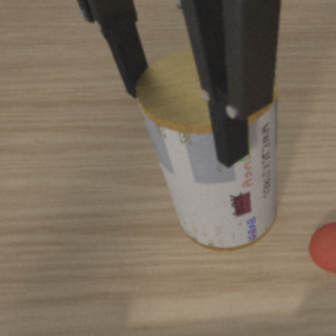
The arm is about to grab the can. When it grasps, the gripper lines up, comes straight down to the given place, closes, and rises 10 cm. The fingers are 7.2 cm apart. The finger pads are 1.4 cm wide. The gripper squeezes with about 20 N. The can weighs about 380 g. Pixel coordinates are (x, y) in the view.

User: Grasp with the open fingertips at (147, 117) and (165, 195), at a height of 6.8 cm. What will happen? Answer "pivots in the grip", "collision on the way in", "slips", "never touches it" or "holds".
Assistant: slips
